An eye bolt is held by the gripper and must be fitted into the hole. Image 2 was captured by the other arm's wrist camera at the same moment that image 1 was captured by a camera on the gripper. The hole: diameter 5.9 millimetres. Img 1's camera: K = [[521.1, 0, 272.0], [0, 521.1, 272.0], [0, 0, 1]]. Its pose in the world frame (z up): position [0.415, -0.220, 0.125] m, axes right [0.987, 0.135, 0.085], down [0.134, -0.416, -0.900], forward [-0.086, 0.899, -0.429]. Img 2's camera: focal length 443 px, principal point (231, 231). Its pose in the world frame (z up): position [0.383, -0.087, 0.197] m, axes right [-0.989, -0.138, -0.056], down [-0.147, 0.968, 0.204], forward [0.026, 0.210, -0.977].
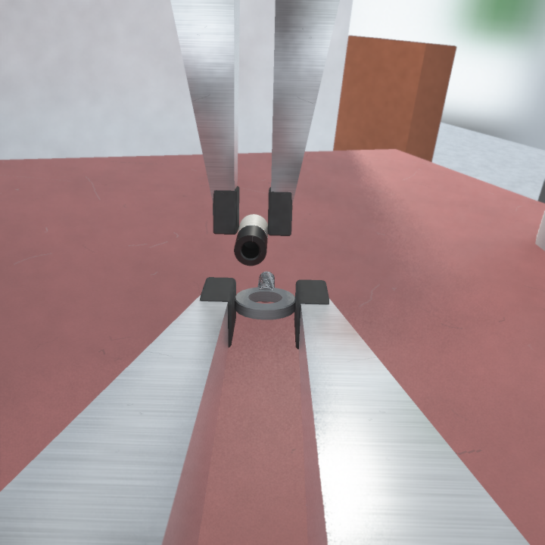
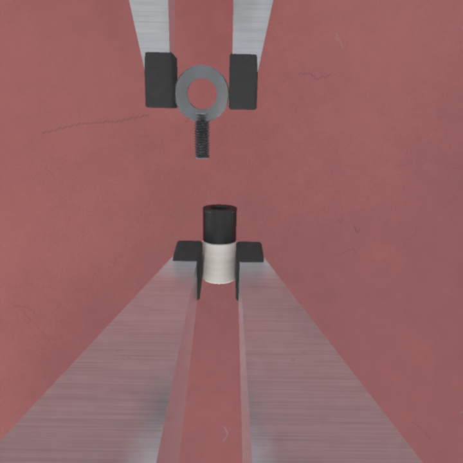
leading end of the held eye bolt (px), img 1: (266, 278)
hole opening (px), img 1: (250, 250)
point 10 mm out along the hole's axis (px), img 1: (248, 262)
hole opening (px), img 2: (219, 207)
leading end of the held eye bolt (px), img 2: (202, 157)
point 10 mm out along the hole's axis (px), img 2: (220, 176)
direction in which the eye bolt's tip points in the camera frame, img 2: [-0.02, 0.95, 0.32]
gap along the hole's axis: 15.3 mm
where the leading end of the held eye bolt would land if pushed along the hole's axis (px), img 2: (202, 205)
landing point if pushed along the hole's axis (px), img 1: (268, 260)
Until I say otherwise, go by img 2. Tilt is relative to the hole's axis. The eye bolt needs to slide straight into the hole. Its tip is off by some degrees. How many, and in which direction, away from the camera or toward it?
4 degrees, away from the camera.
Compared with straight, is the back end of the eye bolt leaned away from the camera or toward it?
Toward the camera
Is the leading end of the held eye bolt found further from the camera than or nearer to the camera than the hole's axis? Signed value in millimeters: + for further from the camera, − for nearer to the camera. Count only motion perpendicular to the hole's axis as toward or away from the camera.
3.4
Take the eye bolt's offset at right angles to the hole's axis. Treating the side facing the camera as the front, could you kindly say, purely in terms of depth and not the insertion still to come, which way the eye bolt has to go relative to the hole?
Toward the front
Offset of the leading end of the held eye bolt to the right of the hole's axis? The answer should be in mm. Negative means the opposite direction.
-5.8
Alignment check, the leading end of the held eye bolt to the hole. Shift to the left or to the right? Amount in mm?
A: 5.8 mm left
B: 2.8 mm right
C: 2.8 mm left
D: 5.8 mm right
D
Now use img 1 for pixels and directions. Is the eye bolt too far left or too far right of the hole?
right
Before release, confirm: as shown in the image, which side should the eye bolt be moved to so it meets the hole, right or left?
Left
